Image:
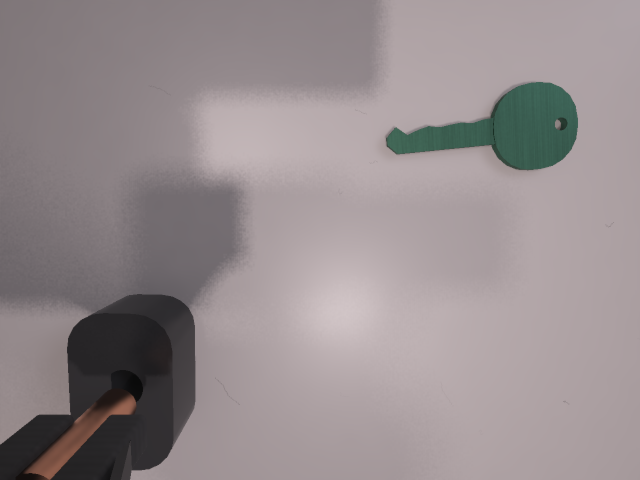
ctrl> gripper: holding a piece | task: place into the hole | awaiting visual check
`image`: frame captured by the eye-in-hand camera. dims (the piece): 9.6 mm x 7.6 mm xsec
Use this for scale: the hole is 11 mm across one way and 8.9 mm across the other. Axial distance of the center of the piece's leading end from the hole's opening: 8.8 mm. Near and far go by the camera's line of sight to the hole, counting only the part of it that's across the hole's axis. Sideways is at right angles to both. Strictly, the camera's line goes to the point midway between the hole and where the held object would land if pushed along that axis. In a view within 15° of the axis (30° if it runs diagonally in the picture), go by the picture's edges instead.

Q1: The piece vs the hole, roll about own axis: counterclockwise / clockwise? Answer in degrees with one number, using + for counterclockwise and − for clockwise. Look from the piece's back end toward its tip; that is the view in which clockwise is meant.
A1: 1

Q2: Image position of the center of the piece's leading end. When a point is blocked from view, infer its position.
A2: (117,405)

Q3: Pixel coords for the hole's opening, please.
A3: (123,388)

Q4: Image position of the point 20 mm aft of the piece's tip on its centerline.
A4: (67,459)

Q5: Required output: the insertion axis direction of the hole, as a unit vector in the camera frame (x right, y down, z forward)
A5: [-0.02, -0.12, 0.99]

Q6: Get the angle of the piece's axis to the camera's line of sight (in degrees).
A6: 39 degrees

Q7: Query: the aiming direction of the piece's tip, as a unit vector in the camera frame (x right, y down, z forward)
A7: [-0.02, -0.12, 0.99]

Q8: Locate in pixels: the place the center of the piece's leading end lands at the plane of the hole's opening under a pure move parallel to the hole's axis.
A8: (134,388)
